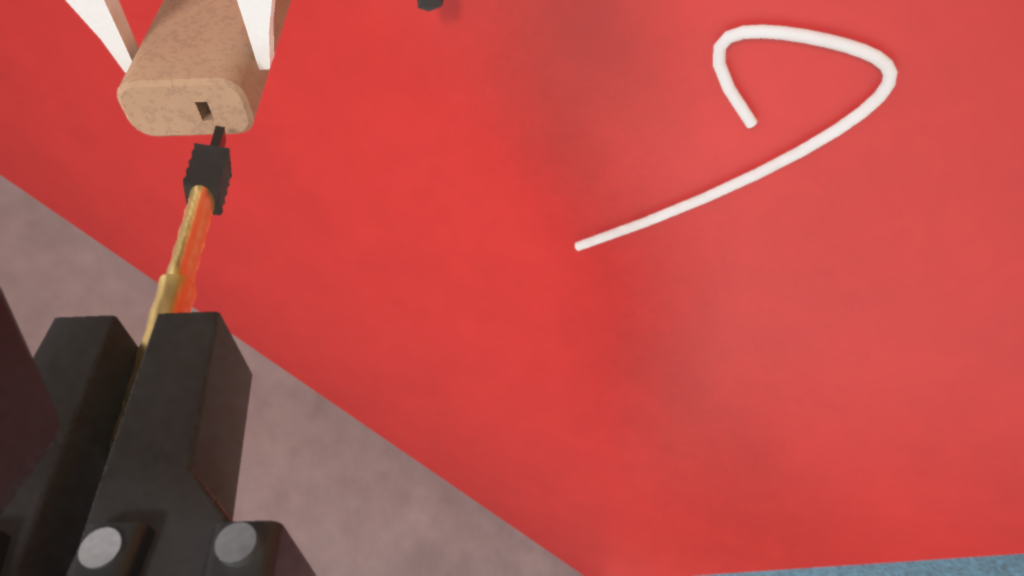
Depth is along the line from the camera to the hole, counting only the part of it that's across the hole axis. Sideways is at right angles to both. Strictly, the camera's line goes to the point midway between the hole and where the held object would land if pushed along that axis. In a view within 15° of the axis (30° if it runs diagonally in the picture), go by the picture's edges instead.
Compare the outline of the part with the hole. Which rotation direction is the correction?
Counterclockwise

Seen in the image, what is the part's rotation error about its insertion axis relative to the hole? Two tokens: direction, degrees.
clockwise 15

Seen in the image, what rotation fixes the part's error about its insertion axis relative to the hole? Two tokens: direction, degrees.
anticlockwise 15

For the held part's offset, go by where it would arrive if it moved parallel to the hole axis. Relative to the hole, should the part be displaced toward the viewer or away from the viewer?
Toward the viewer

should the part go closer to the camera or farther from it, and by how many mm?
closer to the camera, 1.7 mm

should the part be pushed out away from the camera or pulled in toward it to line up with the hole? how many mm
pulled in toward the camera, 1.7 mm

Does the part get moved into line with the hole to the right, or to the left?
left

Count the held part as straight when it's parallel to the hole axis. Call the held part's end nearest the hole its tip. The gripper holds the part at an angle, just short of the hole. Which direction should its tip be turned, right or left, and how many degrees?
Right, 2 degrees

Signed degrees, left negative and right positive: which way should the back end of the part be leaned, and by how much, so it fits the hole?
-2°

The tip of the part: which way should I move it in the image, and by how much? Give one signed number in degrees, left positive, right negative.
-2°

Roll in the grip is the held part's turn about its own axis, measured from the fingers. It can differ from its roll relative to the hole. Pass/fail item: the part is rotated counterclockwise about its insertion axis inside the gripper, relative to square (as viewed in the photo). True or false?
False

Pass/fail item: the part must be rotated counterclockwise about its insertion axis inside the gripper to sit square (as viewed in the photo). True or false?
True

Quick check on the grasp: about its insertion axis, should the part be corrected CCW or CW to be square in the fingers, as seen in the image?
CCW

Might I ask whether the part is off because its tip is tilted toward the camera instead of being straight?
Yes

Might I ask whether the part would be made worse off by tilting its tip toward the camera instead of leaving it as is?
Yes

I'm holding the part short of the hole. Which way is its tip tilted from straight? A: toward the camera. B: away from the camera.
A
